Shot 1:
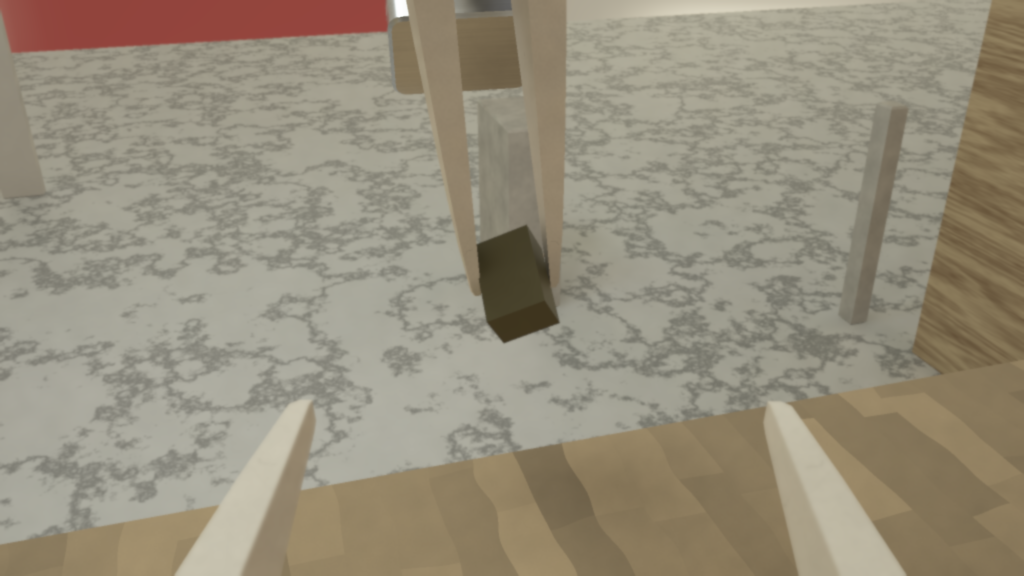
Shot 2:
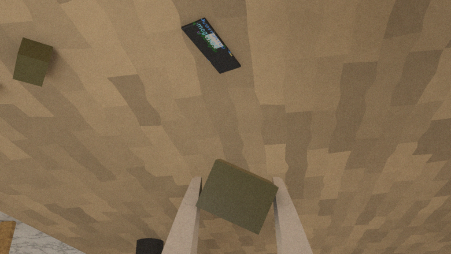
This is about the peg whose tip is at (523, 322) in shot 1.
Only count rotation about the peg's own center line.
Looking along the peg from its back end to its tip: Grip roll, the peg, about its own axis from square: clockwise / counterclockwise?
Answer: Clockwise
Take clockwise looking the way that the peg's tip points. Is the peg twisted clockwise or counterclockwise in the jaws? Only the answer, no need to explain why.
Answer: Clockwise
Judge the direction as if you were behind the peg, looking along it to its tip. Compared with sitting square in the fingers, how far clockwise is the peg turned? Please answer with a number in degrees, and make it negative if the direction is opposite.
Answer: 24
